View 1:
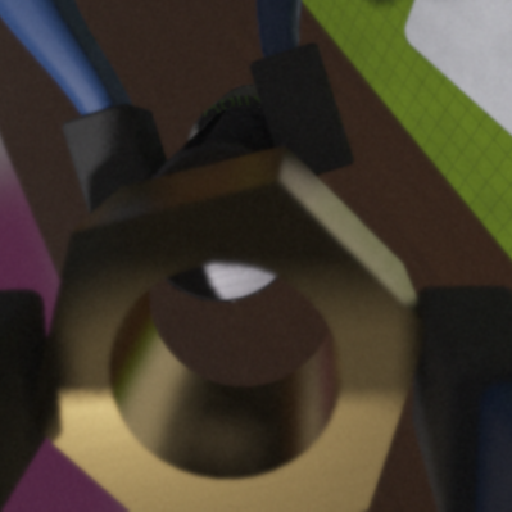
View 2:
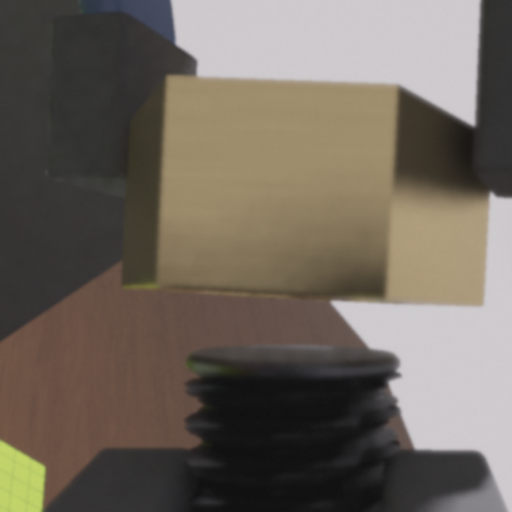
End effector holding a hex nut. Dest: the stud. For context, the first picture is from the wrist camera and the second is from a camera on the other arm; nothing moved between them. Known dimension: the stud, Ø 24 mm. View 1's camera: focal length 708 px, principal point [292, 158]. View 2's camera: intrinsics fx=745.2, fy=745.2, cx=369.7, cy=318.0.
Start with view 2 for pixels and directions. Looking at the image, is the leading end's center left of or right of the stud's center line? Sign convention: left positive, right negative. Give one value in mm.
-1

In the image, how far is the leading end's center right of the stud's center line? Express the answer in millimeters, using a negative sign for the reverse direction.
1

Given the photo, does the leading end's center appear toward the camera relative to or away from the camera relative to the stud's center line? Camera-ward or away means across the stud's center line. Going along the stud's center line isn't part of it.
Away

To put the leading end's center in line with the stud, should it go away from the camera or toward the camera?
Toward

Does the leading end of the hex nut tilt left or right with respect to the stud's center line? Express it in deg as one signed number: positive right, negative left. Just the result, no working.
-2

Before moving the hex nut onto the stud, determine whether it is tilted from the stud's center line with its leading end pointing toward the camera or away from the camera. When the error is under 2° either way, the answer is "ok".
ok
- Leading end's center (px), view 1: [241, 301]
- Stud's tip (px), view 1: [220, 225]
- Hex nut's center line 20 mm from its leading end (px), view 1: [225, 373]
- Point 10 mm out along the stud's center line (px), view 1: [212, 244]
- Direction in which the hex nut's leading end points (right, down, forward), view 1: [0.02, -0.19, 0.98]
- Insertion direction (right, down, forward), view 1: [-0.01, -0.15, 0.99]
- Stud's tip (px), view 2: [294, 352]
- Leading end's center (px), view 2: [300, 297]
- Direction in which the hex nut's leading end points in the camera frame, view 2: [-0.05, 1.00, 0.01]
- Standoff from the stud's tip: 6 mm
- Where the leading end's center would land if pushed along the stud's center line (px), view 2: [299, 345]
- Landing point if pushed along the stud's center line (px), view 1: [244, 286]

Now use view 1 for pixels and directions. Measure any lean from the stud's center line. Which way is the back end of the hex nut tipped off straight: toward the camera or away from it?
The back end is tipped away from the camera.

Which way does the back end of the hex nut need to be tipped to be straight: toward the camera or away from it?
The back end needs to be tipped toward the camera.
